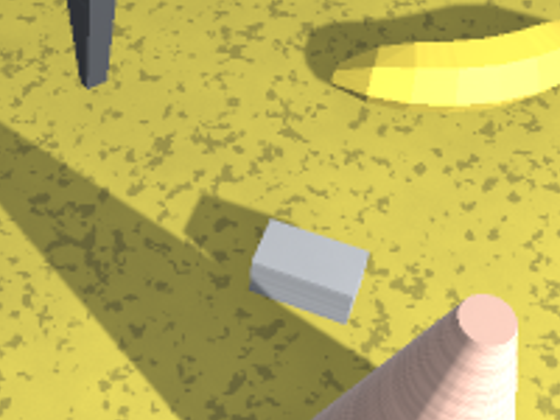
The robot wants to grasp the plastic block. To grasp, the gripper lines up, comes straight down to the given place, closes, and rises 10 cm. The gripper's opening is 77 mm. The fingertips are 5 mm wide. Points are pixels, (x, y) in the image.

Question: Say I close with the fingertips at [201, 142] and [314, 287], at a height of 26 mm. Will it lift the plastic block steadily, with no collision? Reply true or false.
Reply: false
